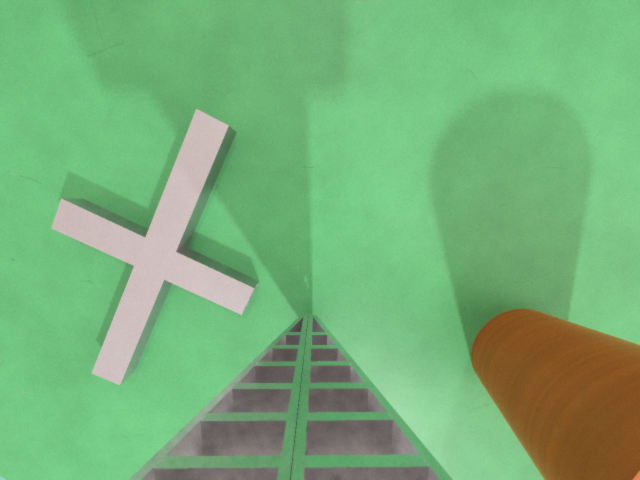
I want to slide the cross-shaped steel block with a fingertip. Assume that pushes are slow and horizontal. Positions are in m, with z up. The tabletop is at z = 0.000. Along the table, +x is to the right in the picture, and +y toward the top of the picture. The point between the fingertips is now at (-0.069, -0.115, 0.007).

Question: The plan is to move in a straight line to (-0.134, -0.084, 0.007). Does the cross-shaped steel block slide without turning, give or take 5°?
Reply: Yes
